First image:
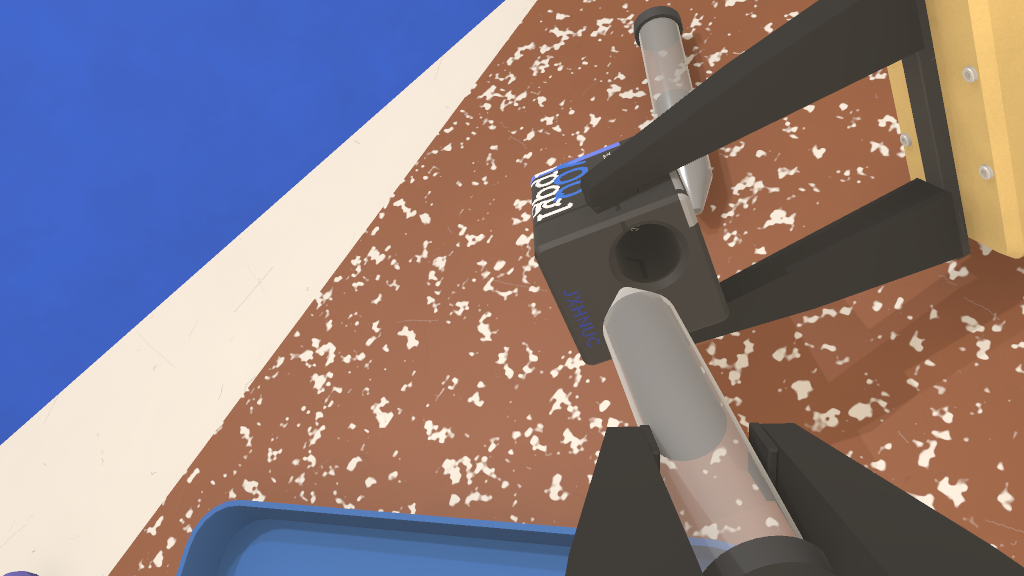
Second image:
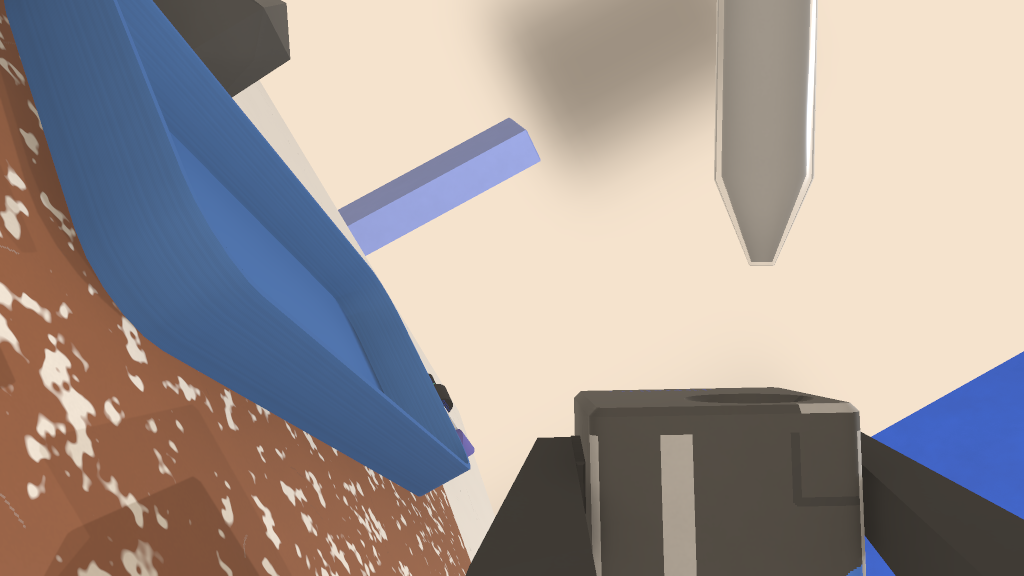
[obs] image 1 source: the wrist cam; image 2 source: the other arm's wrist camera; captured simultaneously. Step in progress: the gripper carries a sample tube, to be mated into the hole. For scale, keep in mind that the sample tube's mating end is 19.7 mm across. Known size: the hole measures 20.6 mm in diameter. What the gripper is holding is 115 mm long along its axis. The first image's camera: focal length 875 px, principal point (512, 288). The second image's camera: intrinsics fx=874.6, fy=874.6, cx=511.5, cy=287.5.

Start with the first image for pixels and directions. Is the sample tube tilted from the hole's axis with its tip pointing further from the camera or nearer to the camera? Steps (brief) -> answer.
If it were straight, the sample tube would be seen about 31° from end-on
It's seen about 30° from end-on
Its rear end leans 31 - 30 = 1° nearer to the camera, so its tip points further from the camera
Answer: Further
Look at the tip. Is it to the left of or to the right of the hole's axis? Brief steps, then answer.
Tip at (626, 294), hole at (648, 257)
Gap along the axis ≈ 26.4 mm
Pushed straight in, it lands at (616, 250)
Its miss has a component of 30.1 px to the left
Scale that way ≈ 3.32 px/mm
Offset = 30.1 / 3.32 = 9.1 mm
Answer: Left
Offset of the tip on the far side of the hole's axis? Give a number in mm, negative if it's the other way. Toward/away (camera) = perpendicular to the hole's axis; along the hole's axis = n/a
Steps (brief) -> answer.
The first image: tip at (626, 294), hole at (648, 257)
The second image: tip at (761, 265), hole at (748, 398)
Let g be the gap along the axis, d the offset away from the first image's camera, and s the offset to the right in the first image
s ≈ -9.1 mm
In the first image it looks 8.3 mm out along the axis: 0.49 g + 0.87 d + 0.03 s = 8.3
In the second image it looks 27.1 mm out along the axis: 1.0 g - 0.01 d - 0.07 s = 27.1
Solving: g = 26.4 mm, d = -5.0 mm
Answer: -5.0
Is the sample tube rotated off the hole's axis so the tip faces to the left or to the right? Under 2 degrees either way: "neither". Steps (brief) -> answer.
Tip at (626, 294)
50 mm back along its center line: (672, 393)
If it were straight, that would be at (651, 405)
The difference has a component of 22.8 px to the right
At about 4.44 px/mm, that's 22.8 / 4.44 = 5.1 mm
Its rear end leans asin(5.1 / 50) = 6° that way, so its tip points to the left
Answer: Left
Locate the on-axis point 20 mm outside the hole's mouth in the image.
(658, 289)
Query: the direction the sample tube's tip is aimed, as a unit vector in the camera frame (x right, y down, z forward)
[-0.09, -0.44, 0.89]
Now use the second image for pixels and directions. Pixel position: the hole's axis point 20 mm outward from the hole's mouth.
(744, 295)
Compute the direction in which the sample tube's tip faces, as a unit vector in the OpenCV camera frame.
[0.00, 1.00, 0.05]
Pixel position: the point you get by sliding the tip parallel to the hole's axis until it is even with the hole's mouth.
(766, 394)
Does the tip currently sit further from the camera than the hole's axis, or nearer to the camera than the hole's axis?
Further
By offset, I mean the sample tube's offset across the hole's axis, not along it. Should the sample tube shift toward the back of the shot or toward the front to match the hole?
Toward the front
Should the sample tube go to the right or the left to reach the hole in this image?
The left
